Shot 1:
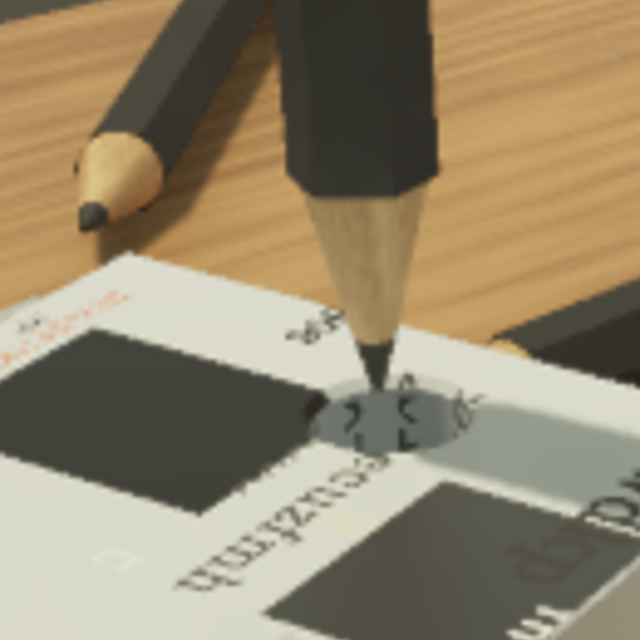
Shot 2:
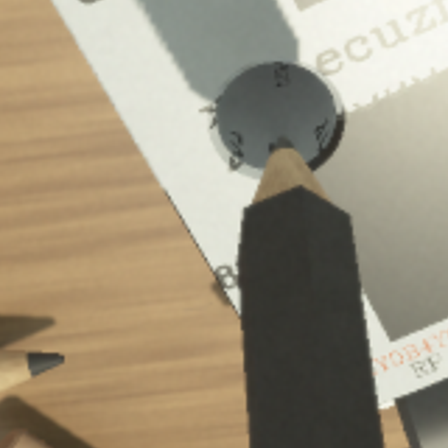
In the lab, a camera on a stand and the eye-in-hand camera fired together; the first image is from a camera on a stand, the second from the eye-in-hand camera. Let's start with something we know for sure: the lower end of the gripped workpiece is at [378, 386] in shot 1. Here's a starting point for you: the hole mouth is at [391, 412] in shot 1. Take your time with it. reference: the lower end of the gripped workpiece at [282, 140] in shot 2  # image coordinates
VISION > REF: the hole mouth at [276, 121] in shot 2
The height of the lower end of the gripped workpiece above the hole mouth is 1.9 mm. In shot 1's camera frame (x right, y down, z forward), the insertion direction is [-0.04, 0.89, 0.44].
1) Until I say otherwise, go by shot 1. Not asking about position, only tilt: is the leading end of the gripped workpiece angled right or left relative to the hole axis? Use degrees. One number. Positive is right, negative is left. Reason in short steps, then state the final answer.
Leading end at [378, 386]
20 mm back along its center line: [360, 131]
If it were straight, that would be at [367, 134]
The difference has a component of 7.2 px left
At about 14.23 px/mm, that's 7.2 / 14.23 = 0.5 mm
Its rear end leans asin(0.5 / 20) = 1° that way, so its leading end points right
Answer: 1

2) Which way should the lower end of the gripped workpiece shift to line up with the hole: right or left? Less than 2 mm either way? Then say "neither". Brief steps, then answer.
Leading end at [378, 386], hole at [391, 412]
Gap along the axis ≈ 1.9 mm
Pushed straight in, it lands at [379, 409]
Its miss has a component of 12.3 px left
Scale that way ≈ 13.62 px/mm
Offset = 12.3 / 13.62 = 0.9 mm
Answer: neither

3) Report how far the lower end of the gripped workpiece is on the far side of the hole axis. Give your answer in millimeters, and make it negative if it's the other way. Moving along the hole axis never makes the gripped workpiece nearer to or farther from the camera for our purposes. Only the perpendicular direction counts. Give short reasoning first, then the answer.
Shot 1: leading end at [378, 386], hole at [391, 412]
Shot 2: leading end at [282, 140], hole at [276, 121]
Let g be the gap along the axis, d the offset away from shot 1's camera, and s the offset to the right in shot 1
s ≈ -0.9 mm
In shot 1 it looks 2.0 mm out along the axis: 0.89 g + 0.45 d = 2.0
In shot 2 it looks 0.4 mm across the axis (right is positive): -0.56 d - 0.83 s = 0.4
Solving: g = 1.9 mm, d = 0.6 mm
Answer: 0.6
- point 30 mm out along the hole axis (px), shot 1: [376, 29]
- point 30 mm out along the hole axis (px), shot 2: [294, 289]
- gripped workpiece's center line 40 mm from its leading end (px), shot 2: [310, 399]
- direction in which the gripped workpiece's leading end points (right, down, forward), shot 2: [-0.04, -0.65, 0.76]
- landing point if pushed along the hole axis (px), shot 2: [281, 130]

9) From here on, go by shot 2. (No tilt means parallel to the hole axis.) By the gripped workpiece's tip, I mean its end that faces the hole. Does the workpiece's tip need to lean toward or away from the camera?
It needs to lean away from the camera.

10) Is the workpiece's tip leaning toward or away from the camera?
It's leaning toward the camera.
